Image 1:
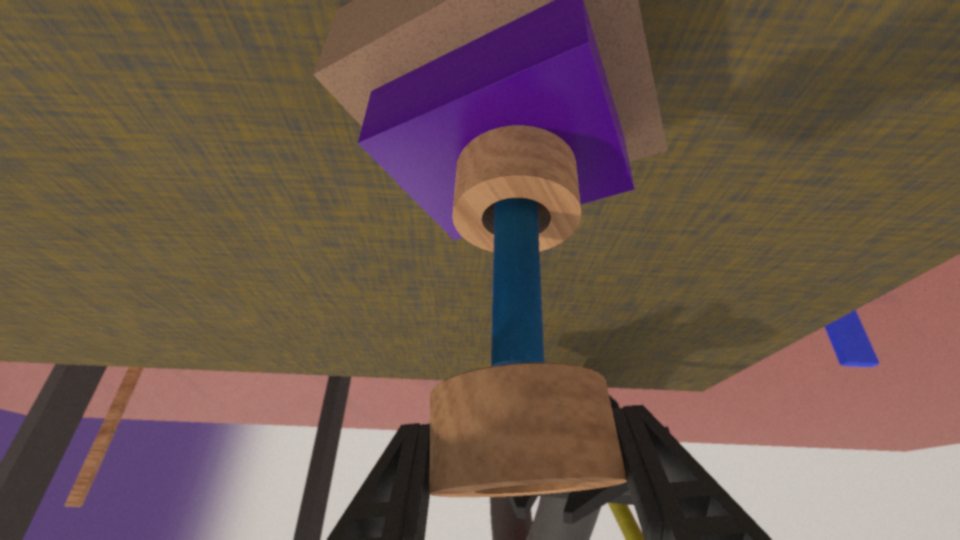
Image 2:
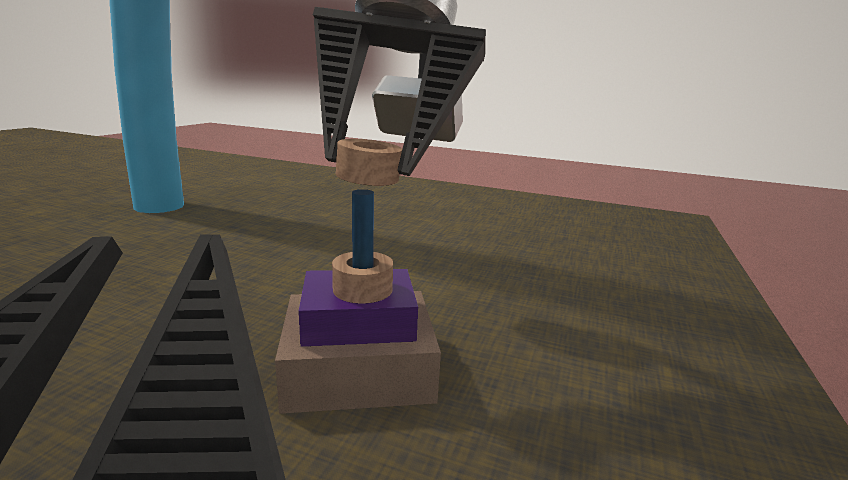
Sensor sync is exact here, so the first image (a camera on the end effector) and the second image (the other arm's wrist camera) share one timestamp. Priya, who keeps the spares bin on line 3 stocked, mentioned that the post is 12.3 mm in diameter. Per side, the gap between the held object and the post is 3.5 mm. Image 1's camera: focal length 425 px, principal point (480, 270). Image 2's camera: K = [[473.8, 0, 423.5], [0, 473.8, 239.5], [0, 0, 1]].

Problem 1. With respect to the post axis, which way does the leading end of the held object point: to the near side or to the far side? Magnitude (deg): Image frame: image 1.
0°

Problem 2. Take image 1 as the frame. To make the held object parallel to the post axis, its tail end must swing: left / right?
Left

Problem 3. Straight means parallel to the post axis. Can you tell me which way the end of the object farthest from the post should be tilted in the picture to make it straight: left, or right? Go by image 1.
Left

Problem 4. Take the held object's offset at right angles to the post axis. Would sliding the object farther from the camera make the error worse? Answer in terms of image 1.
No

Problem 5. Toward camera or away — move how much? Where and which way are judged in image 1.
7.3 mm away from the camera.

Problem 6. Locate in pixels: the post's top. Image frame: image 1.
(517, 368)

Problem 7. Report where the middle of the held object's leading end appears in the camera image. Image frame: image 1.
(517, 391)

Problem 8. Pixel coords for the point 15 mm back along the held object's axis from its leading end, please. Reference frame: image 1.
(525, 471)

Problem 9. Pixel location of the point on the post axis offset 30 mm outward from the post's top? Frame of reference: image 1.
(519, 520)

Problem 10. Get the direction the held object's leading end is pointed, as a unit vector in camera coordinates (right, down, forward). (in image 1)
[-0.05, -0.85, 0.52]

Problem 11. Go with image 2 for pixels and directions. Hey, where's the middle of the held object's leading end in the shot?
(367, 177)

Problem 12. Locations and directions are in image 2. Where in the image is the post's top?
(363, 192)

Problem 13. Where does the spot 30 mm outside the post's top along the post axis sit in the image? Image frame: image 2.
(363, 137)

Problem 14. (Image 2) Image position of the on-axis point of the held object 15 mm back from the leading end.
(369, 150)

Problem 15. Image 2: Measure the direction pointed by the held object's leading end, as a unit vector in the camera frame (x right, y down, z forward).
[-0.13, 0.92, 0.36]

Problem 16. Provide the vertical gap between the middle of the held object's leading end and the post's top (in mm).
7.1 mm

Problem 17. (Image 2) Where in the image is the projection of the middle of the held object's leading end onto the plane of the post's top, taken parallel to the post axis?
(367, 189)

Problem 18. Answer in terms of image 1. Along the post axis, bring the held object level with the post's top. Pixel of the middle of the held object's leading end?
(516, 358)

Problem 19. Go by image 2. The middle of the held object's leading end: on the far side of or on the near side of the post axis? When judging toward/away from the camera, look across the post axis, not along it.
Far side

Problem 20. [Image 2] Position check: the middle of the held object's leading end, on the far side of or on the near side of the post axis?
Far side
